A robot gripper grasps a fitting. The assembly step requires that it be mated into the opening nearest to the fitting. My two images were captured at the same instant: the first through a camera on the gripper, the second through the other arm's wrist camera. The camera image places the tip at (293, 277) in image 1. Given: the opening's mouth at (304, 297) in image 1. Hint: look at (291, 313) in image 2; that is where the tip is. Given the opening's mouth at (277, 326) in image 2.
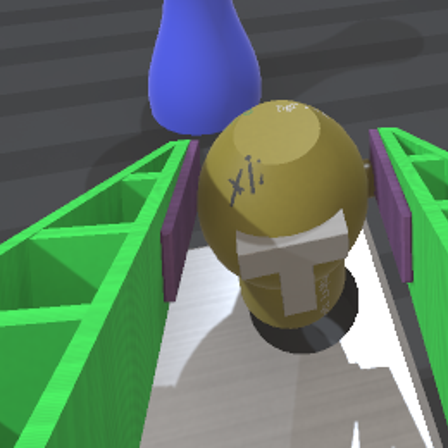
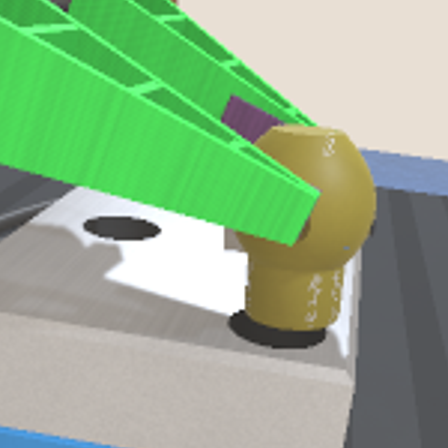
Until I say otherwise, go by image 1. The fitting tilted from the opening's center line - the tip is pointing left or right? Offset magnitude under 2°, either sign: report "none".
right

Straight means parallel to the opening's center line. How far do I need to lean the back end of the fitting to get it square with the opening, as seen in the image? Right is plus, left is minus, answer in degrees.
3°

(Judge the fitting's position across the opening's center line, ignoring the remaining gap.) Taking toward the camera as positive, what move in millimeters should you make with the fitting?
1.9 mm

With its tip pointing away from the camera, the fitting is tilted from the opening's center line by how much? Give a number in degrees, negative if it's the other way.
3

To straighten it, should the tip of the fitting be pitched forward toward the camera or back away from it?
The tip should be pitched forward toward the camera.
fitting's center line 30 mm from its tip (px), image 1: (277, 137)
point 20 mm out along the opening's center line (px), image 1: (302, 202)
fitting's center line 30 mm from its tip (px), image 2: (307, 138)
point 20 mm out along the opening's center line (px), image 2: (292, 216)
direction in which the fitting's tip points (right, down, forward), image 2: [-0.07, 0.93, 0.37]
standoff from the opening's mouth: 2.3 mm
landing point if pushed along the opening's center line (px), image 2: (289, 325)
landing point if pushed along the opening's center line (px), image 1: (293, 287)
